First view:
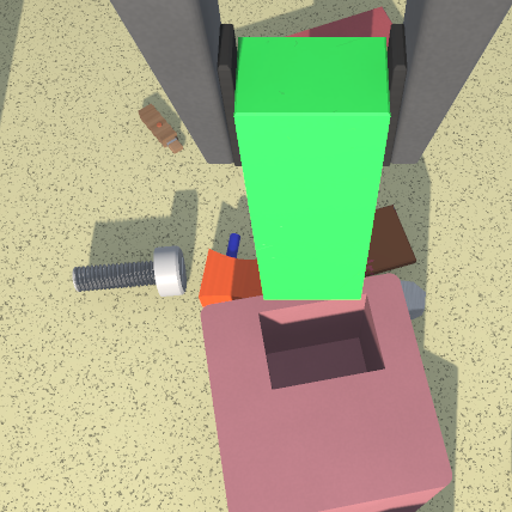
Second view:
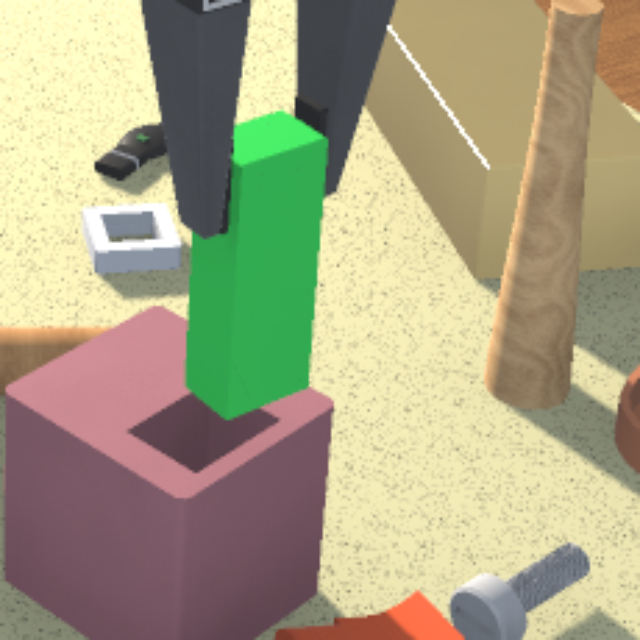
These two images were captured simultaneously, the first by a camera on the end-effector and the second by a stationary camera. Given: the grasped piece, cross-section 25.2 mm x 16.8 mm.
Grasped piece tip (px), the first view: [312, 271]
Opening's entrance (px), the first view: [320, 340]
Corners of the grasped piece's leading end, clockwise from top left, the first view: [265, 244], [358, 244], [360, 300], [263, 300]
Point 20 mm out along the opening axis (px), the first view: [321, 311]
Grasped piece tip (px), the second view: [246, 388]
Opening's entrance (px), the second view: [203, 425]
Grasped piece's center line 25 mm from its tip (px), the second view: [251, 301]
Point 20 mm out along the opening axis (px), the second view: [207, 359]
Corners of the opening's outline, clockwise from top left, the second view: [125, 431], [211, 380], [281, 419], [196, 473]
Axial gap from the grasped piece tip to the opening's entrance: 17.9 mm
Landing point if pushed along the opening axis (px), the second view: [242, 447]
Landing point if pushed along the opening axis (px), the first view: [312, 300]

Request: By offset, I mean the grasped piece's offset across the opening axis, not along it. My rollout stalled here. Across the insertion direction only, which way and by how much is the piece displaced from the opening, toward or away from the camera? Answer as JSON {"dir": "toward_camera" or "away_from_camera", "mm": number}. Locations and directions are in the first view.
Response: {"dir": "away_from_camera", "mm": 12.5}

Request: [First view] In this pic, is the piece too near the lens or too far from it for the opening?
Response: Too far

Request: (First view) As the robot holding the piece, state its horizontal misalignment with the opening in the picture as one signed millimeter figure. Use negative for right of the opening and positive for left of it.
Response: +2.6 mm

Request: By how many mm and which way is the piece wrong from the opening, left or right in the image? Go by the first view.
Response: 2.6 mm left

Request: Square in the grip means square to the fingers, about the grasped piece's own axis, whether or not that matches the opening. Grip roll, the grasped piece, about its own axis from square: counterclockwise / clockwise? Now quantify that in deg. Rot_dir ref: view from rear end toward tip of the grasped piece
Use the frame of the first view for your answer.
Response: 0°

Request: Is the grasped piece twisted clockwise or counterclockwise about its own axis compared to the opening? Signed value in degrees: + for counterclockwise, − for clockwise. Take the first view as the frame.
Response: -11

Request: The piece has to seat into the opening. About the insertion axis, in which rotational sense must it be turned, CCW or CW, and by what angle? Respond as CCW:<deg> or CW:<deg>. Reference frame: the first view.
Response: CCW:11
